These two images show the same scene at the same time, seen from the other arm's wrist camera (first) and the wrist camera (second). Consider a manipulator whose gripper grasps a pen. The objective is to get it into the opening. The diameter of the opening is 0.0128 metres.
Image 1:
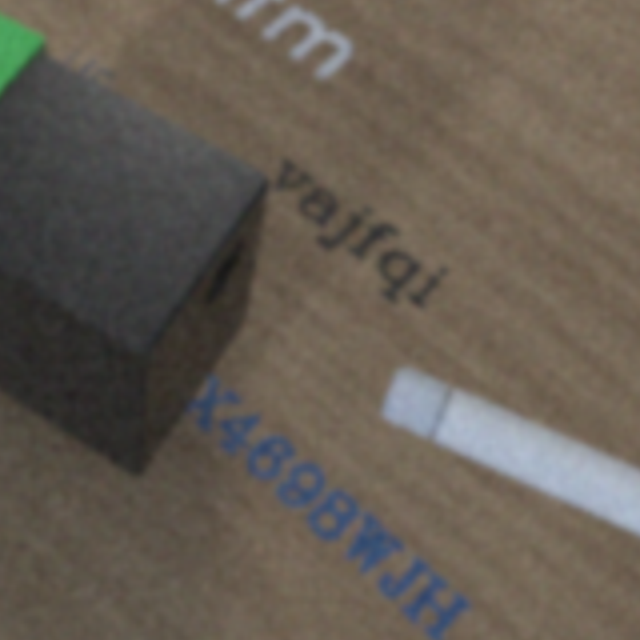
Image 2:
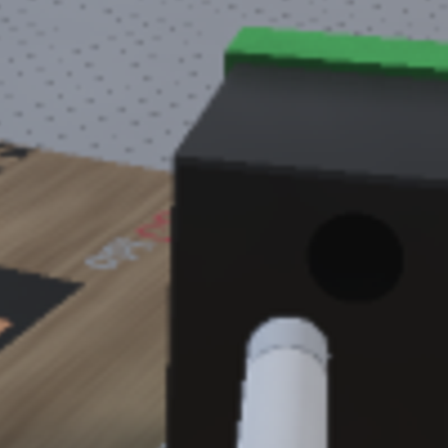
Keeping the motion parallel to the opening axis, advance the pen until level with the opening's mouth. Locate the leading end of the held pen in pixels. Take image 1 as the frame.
[212, 287]

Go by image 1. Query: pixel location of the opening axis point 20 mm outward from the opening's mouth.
[327, 333]

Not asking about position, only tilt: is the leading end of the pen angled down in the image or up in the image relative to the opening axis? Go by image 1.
Down

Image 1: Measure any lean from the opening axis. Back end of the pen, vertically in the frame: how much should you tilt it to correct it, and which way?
6°, down

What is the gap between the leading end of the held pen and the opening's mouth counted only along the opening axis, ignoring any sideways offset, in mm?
33 mm

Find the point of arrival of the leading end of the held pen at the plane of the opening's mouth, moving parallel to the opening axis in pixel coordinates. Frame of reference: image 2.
[325, 245]

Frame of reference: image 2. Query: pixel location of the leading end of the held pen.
[288, 349]

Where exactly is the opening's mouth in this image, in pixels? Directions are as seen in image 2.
[355, 258]

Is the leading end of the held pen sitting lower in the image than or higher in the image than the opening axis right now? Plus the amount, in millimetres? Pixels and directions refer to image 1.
Lower, 3 mm

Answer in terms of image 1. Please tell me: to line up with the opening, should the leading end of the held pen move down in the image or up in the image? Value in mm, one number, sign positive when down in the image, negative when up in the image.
-3

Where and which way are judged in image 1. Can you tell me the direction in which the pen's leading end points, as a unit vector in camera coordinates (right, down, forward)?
[-0.90, -0.37, 0.25]

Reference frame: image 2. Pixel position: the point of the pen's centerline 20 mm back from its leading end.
[283, 431]

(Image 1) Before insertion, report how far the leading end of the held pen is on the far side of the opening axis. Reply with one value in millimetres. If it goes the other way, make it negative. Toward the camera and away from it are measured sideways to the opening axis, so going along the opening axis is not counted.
-3

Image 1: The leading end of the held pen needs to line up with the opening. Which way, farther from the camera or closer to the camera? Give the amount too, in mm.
Farther, 3 mm

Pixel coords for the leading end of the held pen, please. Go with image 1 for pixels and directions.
[390, 390]

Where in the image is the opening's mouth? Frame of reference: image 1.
[224, 273]

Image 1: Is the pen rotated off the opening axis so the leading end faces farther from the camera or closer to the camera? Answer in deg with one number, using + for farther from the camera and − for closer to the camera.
-3

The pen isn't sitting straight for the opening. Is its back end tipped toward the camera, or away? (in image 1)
Away
